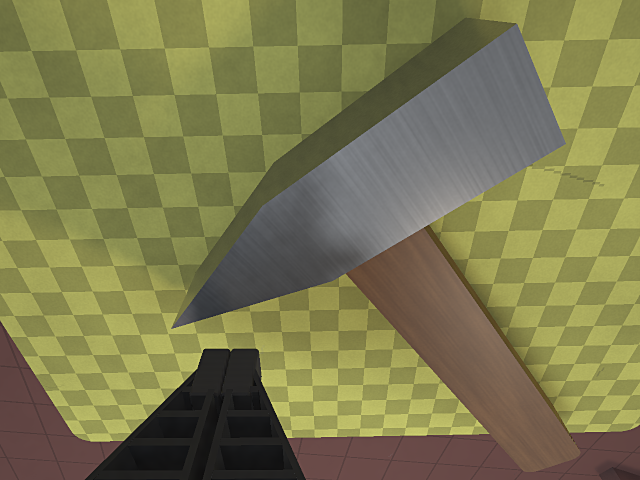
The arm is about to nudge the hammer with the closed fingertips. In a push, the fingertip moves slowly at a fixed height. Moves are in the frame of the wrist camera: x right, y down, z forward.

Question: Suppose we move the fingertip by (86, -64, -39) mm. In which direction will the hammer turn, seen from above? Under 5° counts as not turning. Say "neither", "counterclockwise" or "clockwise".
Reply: neither
